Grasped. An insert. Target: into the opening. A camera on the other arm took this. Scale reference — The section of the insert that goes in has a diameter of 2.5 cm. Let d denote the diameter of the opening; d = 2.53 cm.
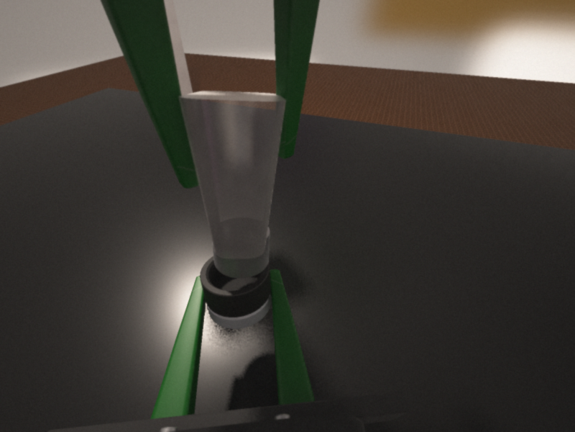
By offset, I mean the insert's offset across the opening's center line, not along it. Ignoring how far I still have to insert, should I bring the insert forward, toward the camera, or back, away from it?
I should bring it back.
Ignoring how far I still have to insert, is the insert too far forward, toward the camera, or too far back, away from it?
It's too far forward.
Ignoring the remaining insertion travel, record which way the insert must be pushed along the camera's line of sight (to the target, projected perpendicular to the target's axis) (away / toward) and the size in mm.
Away, 1.9 mm
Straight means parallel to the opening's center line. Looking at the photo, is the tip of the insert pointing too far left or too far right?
It's pointing too far left.
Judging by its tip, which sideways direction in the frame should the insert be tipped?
Right
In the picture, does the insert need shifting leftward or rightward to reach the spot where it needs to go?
It needs shifting leftward.
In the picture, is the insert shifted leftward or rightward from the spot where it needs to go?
It's shifted rightward.
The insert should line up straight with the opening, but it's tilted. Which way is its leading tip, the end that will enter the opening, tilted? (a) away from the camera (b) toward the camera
b
